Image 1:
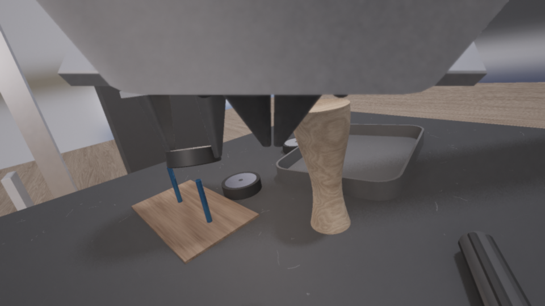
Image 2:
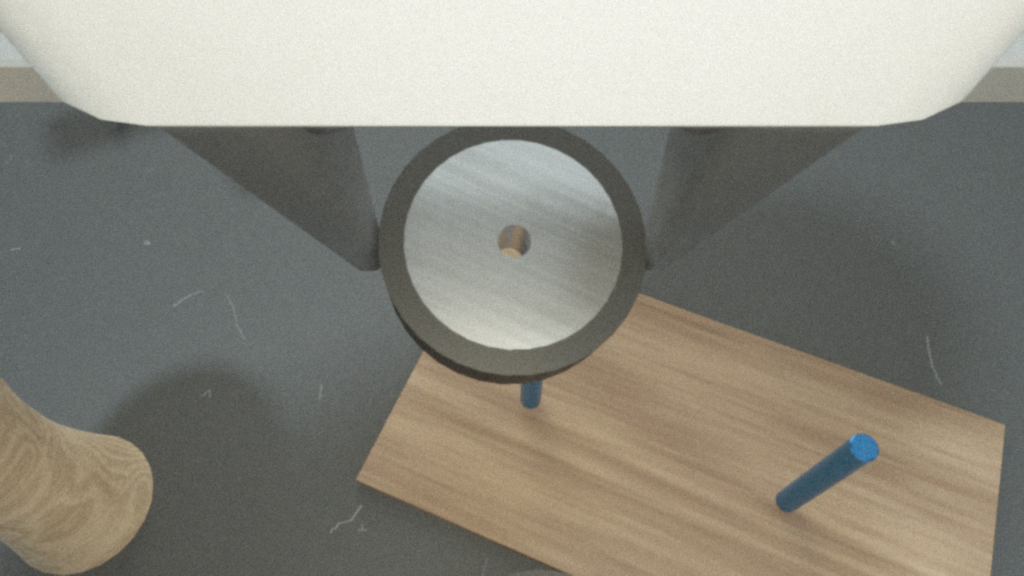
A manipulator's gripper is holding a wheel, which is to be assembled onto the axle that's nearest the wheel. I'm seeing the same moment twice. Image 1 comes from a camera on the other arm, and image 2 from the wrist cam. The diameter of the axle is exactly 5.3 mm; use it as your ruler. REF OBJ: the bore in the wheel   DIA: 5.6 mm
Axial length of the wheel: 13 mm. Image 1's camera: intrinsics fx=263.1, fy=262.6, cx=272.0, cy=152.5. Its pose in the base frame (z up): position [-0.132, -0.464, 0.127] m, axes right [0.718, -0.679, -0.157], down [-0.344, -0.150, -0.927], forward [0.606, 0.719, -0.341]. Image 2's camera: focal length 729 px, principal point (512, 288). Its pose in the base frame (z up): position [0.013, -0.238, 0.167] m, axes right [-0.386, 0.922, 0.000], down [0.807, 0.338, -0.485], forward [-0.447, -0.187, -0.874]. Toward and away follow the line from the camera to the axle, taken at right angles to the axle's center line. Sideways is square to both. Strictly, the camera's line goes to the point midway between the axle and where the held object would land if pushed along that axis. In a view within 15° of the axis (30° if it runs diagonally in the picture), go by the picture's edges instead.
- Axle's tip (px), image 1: (197, 179)
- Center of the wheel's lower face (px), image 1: (195, 163)
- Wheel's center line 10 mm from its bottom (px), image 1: (193, 151)
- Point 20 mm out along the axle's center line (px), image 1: (192, 158)
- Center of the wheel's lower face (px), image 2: (508, 263)
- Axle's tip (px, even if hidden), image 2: (535, 322)
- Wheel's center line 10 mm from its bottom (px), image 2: (512, 246)
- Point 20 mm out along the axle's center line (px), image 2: (538, 271)
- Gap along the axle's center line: 0.017 m
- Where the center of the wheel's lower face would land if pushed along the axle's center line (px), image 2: (508, 307)
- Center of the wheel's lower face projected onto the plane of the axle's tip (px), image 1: (200, 182)
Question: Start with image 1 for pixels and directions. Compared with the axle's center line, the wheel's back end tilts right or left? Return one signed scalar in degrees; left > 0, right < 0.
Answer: -7
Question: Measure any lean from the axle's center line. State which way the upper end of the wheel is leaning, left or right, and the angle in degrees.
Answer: Right, 7 degrees
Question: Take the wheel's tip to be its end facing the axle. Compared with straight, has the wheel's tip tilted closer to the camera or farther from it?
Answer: Closer to the camera.
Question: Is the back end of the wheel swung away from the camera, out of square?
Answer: Yes
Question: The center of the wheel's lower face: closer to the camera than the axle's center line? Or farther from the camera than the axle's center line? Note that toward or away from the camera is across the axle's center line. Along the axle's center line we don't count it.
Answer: Closer
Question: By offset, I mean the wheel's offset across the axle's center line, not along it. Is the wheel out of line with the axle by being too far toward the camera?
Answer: Yes
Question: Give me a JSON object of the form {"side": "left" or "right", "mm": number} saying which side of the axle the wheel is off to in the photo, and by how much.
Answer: {"side": "right", "mm": 1}
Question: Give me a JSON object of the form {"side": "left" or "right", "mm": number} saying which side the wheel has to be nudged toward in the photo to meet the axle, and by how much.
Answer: {"side": "left", "mm": 1}
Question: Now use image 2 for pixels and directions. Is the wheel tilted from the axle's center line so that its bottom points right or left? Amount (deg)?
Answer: 5° left
